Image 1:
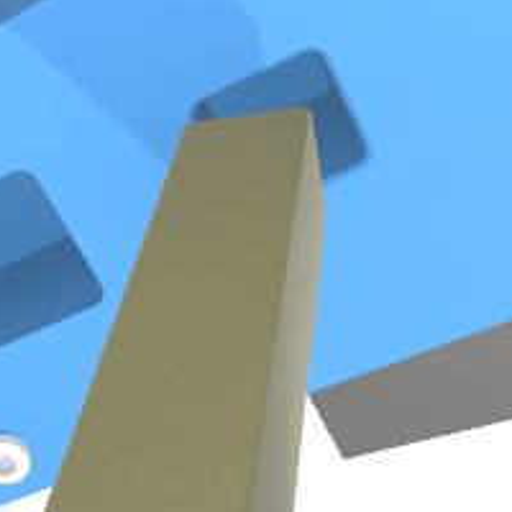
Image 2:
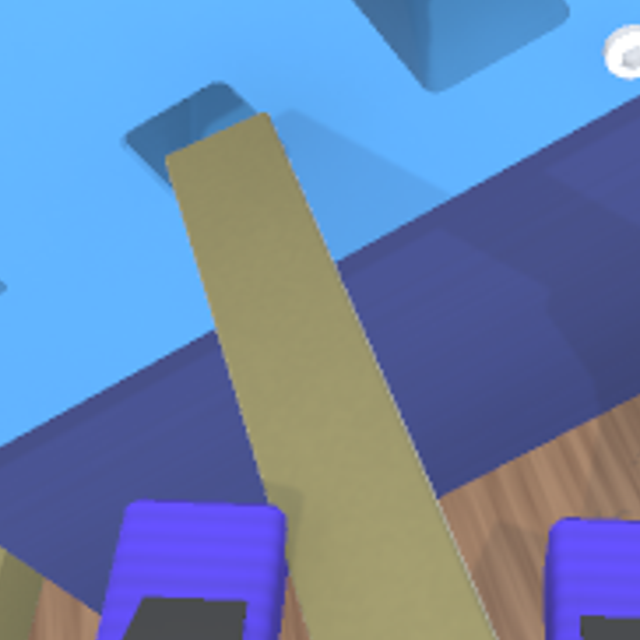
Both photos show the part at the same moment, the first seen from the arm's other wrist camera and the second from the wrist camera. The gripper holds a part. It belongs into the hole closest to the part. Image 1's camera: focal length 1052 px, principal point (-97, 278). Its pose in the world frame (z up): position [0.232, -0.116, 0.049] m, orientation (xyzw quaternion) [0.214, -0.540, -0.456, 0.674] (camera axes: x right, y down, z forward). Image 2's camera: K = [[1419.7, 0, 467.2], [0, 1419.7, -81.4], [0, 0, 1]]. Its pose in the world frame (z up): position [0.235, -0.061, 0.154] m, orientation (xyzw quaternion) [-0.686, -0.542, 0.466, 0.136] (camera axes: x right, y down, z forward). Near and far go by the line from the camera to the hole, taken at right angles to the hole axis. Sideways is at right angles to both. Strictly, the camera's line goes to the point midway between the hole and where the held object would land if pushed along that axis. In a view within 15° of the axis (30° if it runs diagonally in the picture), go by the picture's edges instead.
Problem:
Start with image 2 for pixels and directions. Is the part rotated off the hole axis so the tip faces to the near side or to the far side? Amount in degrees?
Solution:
Far side, 6°

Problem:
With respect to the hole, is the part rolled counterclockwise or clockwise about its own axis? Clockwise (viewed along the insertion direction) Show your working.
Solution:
Across its tip, its midline runs from (183, 197) to (284, 150)
Matched to the hole, that would run from (190, 206) to (278, 140)
So it's rolled about 15° clockwise
So: Clockwise

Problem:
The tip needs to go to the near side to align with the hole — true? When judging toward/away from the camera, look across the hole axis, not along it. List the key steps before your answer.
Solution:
Image 2: tip at (234, 173), hole at (207, 148)
Image 1: tip at (254, 170), hole at (279, 135)
Let g be the gap along the axis, d the offset away from image 2's camera, and s the offset to the right in image 2
s ≈ 2.3 mm
In image 2 it looks 2.3 mm out along the axis: 0.65 g + 0.76 d - 0.01 s = 2.3
In image 1 it looks 1.9 mm out along the axis: 0.39 g - 0.82 d - 0.43 s = 1.9
Solving: g = 4.9 mm, d = -1.2 mm
So: No

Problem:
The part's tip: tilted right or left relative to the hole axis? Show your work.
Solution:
Tip at (234, 173)
30 mm back along its center line: (326, 420)
If it were straight, that would be at (245, 465)
The difference has a component of 81.3 px right
At about 14.61 px/mm, that's 81.3 / 14.61 = 5.6 mm
Its rear end leans asin(5.6 / 30) = 11° that way, so its tip points left
So: Left
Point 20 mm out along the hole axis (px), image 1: (319, 246)
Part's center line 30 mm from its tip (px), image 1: (198, 413)
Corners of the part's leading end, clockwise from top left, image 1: (181, 123), (310, 105), (326, 216), (203, 228)
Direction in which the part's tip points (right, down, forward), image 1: [0.36, -0.54, 0.76]
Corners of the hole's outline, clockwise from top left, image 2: (120, 140), (221, 81), (291, 156), (193, 211)
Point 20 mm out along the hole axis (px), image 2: (209, 316)
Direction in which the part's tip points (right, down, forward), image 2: [-0.35, -0.42, 0.84]
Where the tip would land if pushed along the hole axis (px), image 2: (233, 136)
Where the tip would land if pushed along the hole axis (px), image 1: (247, 146)
